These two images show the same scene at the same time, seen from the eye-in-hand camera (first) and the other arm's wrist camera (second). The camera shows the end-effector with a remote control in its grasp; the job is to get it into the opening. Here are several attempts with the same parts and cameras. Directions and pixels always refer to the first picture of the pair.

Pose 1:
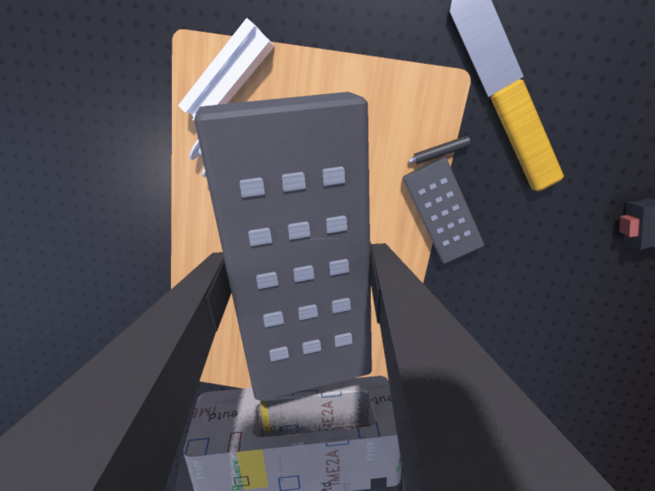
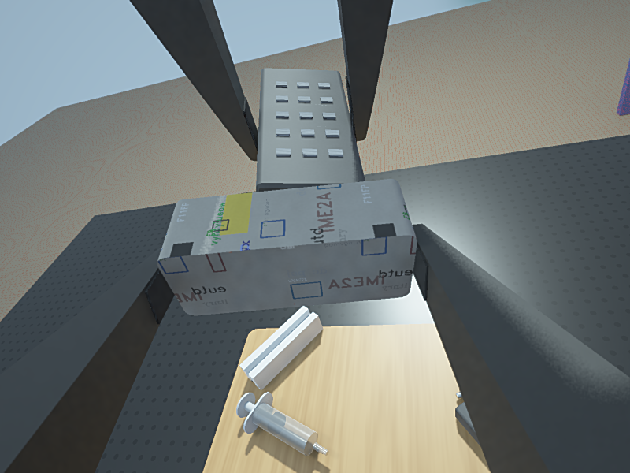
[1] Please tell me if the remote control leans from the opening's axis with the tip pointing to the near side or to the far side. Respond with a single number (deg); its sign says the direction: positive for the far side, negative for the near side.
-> +4
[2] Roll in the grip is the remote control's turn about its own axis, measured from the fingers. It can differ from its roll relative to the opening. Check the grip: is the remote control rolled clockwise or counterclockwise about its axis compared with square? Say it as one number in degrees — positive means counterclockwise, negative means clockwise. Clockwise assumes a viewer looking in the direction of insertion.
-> +14
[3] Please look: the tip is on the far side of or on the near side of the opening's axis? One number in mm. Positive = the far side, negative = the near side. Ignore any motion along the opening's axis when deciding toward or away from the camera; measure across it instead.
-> +3.7
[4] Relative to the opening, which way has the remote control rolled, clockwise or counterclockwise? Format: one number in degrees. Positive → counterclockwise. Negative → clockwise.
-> +9
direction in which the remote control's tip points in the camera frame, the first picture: [0.06, 0.87, 0.48]
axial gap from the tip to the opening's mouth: 12.6 mm

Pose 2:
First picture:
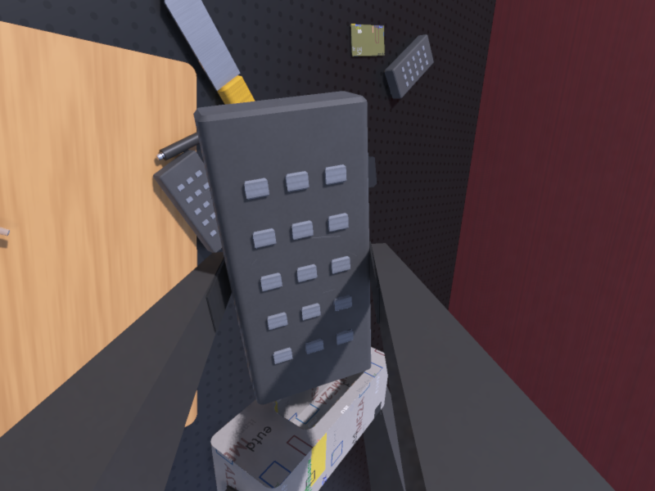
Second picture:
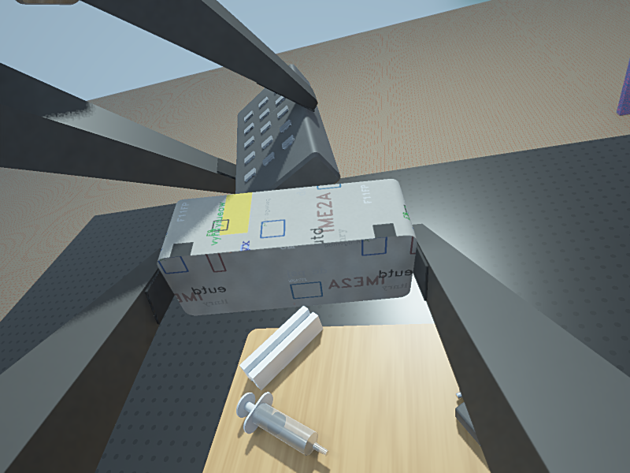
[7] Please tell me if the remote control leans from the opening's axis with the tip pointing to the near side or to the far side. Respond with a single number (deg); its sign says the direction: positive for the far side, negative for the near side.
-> +3
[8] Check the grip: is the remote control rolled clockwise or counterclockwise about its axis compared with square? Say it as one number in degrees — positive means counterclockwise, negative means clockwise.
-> +21
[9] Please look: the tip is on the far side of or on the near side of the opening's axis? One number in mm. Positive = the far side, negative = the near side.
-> -6.2
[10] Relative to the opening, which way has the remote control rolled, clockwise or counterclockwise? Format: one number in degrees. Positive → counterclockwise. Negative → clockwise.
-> -34
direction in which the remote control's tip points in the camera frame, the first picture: [0.06, 0.87, 0.48]
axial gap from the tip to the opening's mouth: 10.0 mm

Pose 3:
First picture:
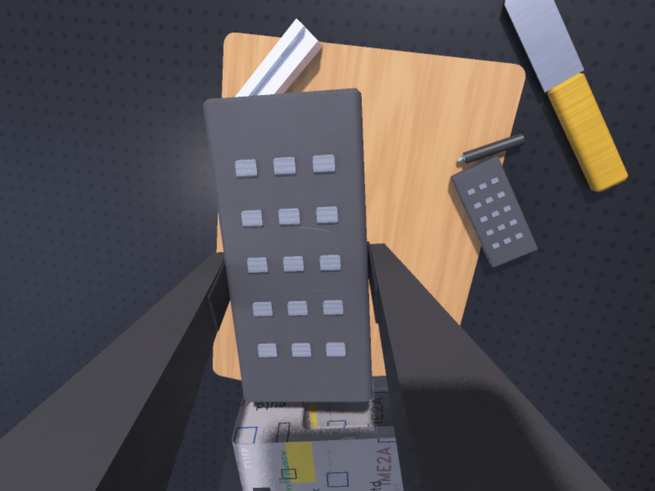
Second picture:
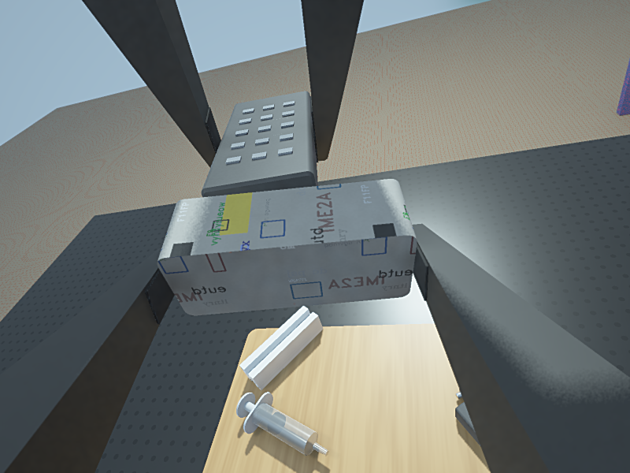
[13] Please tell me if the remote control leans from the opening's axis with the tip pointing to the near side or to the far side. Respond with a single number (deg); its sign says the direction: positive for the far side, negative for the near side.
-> -7
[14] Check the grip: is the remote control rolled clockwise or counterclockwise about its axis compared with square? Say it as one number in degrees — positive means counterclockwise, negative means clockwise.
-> -4
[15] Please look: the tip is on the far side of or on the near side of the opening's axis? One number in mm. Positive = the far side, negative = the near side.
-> -1.0
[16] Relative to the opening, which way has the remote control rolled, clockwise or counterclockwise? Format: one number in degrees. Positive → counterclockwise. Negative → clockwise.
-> -4
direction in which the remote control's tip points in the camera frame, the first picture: [0.06, 0.96, 0.28]
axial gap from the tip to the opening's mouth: 9.2 mm

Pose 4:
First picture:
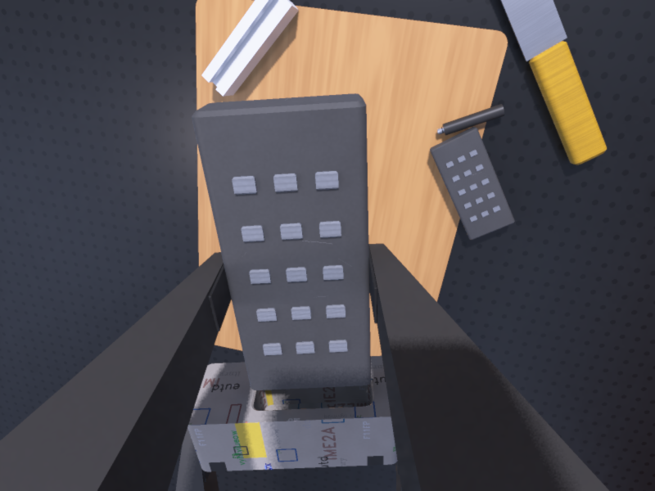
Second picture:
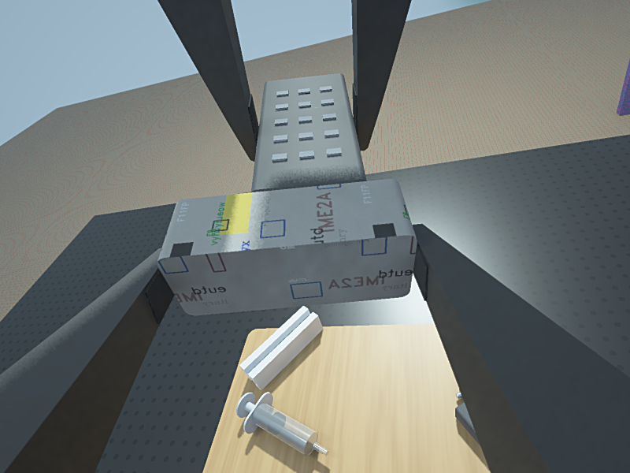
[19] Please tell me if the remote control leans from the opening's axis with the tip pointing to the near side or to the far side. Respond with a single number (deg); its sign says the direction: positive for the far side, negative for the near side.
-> 0
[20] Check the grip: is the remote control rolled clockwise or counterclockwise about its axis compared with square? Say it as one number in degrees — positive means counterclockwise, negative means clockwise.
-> 0
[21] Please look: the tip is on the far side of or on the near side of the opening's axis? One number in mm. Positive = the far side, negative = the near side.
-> 0.0
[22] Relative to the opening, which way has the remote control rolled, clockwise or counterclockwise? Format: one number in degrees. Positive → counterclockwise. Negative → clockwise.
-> 0
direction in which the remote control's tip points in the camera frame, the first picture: [0.06, 0.87, 0.48]
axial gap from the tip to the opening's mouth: 6.8 mm
